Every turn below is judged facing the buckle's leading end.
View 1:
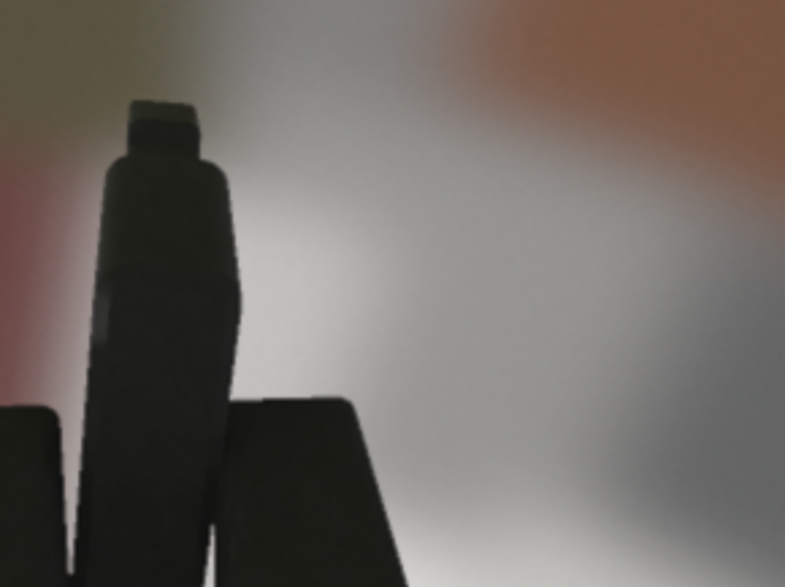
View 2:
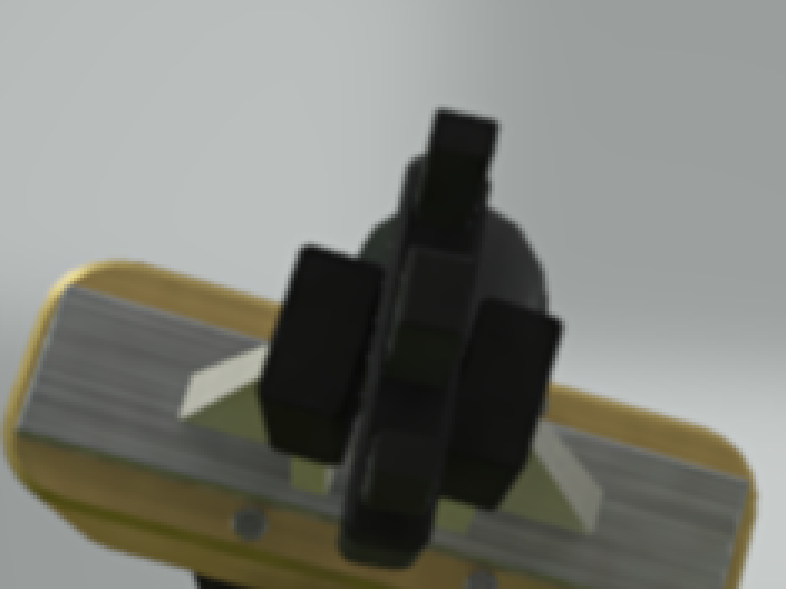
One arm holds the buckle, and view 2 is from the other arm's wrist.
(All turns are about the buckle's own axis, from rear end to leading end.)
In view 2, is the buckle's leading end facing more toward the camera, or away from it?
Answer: toward

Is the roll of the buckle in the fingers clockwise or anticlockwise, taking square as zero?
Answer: anticlockwise

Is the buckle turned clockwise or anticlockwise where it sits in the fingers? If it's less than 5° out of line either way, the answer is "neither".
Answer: anticlockwise
